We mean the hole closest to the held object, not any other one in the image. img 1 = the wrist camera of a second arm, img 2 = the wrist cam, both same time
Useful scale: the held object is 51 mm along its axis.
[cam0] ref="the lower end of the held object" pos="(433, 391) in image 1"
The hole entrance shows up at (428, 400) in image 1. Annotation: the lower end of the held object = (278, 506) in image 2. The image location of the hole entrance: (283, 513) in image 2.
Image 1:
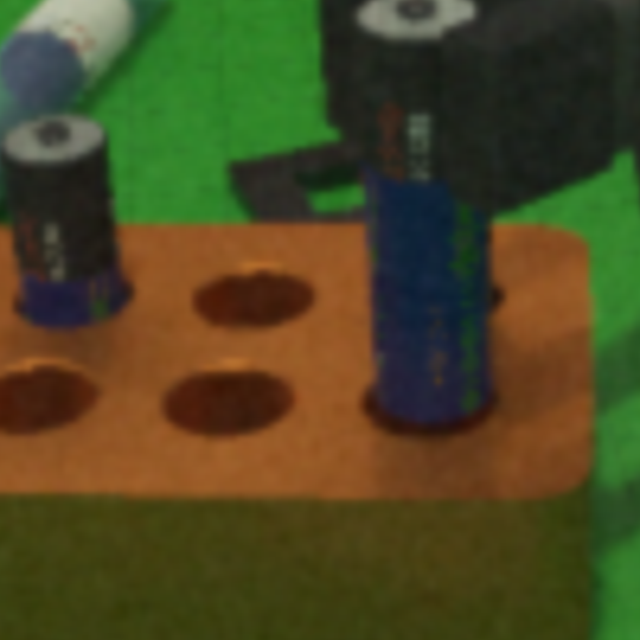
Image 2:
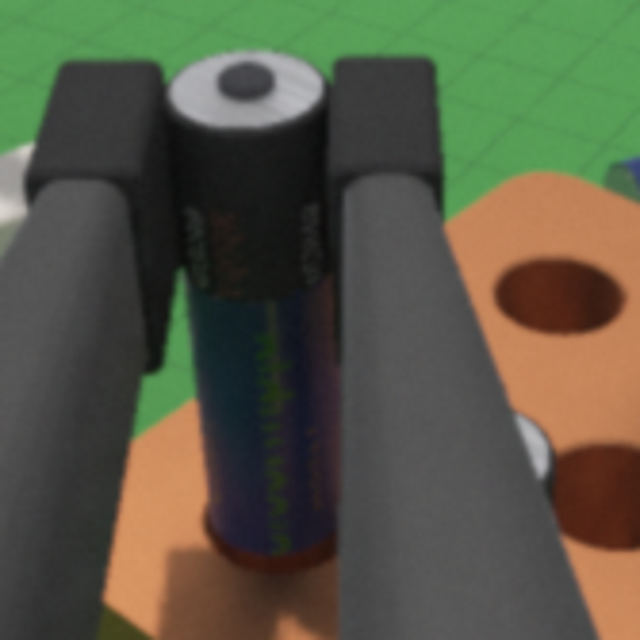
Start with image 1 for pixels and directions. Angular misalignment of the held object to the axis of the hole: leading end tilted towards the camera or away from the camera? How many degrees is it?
0°
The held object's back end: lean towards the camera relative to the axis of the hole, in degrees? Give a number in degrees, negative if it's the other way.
0
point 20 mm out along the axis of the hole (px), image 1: (423, 258)
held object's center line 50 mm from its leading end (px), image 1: (417, 13)
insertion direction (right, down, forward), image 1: [0.05, 0.88, 0.46]
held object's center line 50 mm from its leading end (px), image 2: (246, 87)
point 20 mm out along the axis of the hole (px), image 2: (273, 368)
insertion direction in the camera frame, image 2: [-0.01, 0.80, 0.60]
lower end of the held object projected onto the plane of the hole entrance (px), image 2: (278, 516)
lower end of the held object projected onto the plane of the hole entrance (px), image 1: (433, 401)
